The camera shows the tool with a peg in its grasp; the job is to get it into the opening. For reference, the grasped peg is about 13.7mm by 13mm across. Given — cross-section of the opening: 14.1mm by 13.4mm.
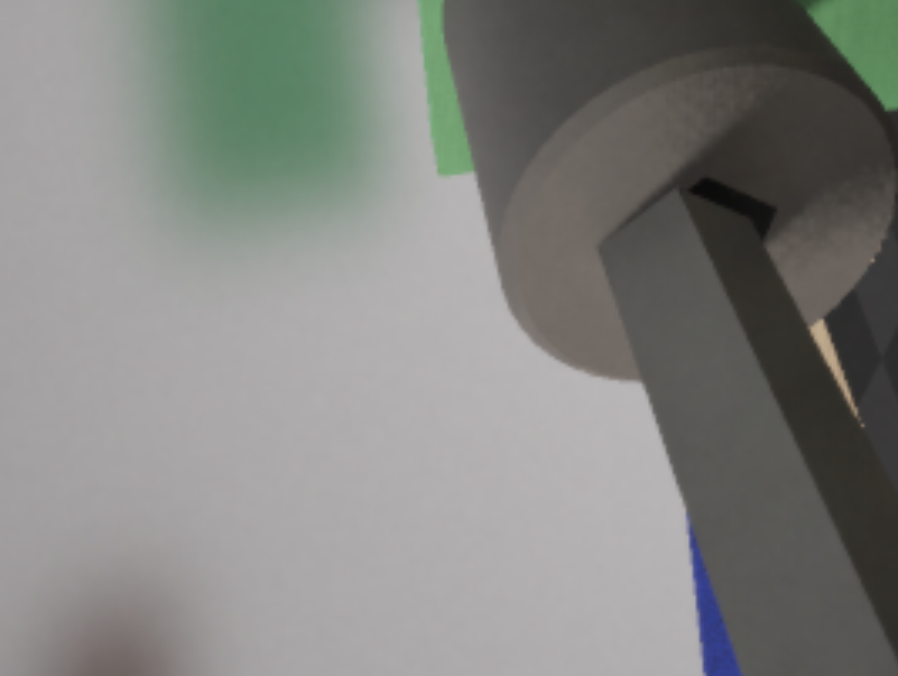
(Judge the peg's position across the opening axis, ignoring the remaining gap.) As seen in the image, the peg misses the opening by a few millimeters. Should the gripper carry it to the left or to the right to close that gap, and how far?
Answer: To the right, 3 mm
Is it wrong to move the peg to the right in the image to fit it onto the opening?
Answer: No
